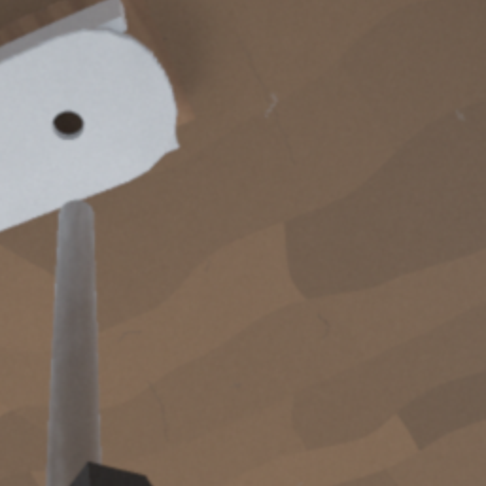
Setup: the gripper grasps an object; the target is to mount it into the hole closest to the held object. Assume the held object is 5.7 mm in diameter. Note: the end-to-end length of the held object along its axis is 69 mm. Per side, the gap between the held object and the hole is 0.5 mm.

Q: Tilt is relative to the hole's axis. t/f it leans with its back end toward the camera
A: true
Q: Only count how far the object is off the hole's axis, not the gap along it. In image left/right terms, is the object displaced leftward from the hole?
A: No
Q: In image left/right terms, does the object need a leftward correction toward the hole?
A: Yes
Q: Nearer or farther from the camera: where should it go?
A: nearer
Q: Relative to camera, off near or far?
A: Far
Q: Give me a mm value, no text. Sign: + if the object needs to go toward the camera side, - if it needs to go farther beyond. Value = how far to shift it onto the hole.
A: 1
